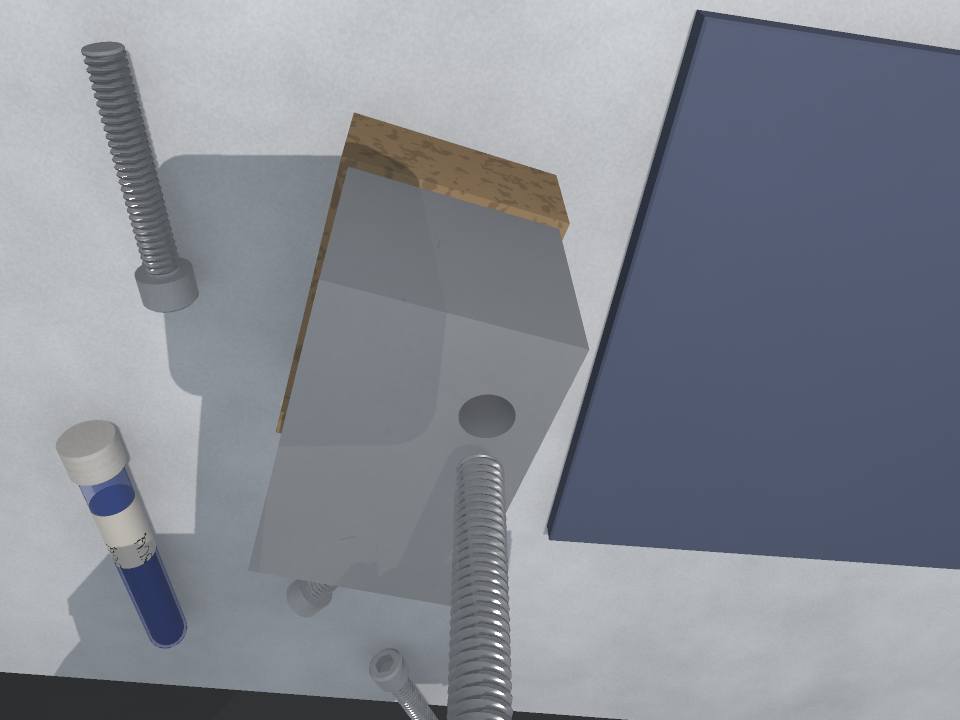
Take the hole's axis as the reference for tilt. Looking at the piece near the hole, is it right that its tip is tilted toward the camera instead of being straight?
No
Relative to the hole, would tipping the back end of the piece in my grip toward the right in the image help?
Yes
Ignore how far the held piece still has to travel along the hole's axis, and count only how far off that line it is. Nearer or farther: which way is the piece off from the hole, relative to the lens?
Farther
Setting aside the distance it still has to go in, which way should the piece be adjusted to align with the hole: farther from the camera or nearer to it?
Nearer
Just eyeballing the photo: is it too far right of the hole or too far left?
It's too far left.
